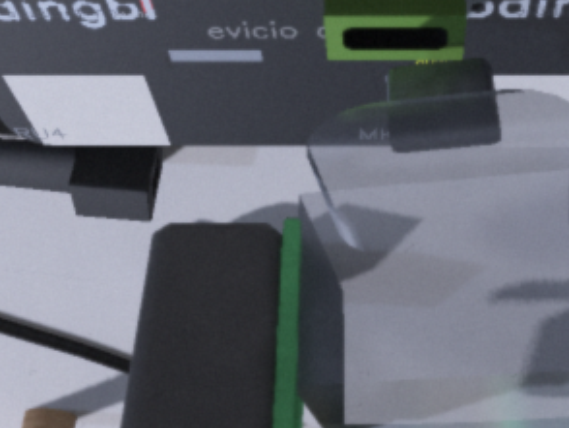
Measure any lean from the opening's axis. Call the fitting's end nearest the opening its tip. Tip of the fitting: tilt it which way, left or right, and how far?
2° to the right
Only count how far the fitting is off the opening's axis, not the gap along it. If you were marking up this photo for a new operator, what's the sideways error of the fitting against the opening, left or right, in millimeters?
Right, 5.0 mm
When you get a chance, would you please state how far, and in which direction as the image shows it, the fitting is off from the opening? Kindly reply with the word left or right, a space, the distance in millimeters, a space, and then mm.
right 5.0 mm
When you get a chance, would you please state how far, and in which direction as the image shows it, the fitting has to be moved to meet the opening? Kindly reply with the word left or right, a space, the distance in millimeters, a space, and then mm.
left 5.0 mm
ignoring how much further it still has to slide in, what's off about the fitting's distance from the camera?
it's too far
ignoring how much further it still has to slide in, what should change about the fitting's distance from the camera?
make it closer
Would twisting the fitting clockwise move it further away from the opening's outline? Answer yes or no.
No
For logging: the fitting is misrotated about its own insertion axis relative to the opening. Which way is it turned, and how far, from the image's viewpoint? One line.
counterclockwise 8 degrees
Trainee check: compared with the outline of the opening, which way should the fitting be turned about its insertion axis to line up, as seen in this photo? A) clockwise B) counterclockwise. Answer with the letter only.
A
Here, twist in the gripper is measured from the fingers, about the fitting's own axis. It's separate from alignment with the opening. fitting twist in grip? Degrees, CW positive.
-11°
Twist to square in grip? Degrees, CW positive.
+11°
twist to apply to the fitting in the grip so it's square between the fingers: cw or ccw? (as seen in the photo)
cw
